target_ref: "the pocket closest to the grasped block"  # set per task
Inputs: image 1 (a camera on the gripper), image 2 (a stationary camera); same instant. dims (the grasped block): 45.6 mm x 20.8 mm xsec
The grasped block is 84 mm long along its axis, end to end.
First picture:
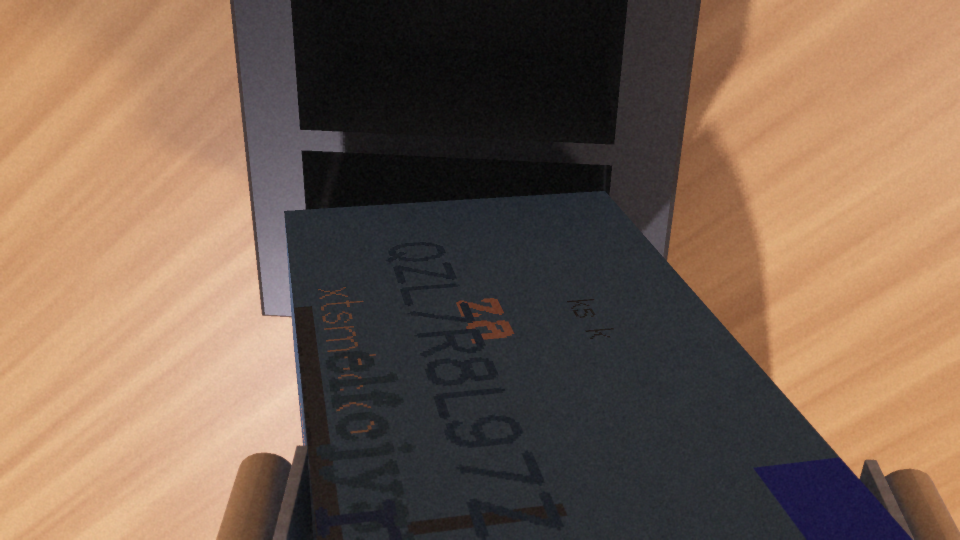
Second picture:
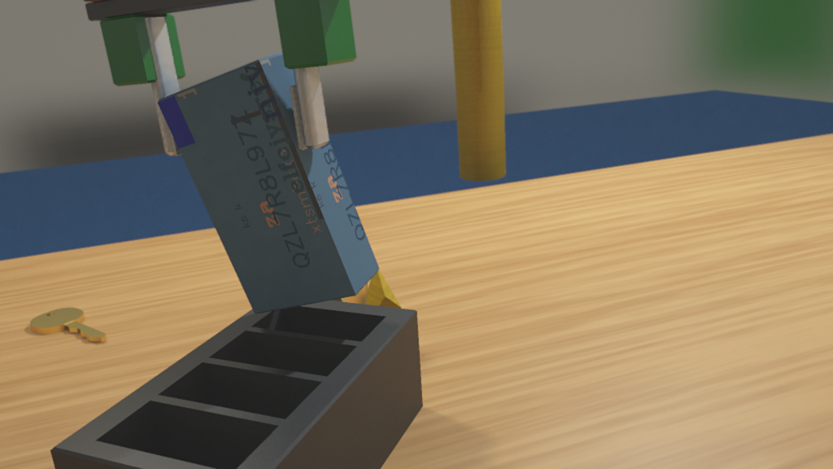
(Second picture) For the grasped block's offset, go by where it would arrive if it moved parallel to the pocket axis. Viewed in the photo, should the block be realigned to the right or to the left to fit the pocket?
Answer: Left
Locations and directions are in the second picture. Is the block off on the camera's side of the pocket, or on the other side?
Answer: the other side
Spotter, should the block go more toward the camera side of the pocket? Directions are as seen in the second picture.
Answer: Yes
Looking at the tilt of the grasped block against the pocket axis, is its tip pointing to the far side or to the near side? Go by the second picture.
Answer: Near side
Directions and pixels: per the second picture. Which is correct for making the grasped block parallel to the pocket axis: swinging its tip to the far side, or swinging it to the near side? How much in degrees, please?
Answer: 4° to the far side
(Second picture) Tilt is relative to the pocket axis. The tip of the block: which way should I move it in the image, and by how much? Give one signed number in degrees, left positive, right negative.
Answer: 16°
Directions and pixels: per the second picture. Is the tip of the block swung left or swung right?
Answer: It's swung right.
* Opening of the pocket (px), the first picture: x=455, y=222
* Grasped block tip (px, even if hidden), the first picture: x=448, y=265
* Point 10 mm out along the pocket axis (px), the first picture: x=448, y=253
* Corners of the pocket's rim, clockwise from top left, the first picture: x=301, y=150, x=612, y=165, x=600, y=289, x=310, y=274
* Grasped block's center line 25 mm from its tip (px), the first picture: x=484, y=350
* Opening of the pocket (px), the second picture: x=318, y=321
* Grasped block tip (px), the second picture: x=317, y=292
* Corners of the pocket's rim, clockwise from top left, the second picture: x=250, y=326, x=281, y=303, x=386, y=316, x=361, y=341
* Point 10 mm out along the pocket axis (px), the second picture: x=316, y=297
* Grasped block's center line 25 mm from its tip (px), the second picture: x=291, y=232
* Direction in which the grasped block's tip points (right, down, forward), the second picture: [0.34, 0.90, 0.27]
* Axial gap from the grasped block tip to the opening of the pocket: 1.12 cm
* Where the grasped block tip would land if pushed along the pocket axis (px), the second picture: x=320, y=320
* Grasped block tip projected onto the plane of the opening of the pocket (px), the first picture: x=455, y=229
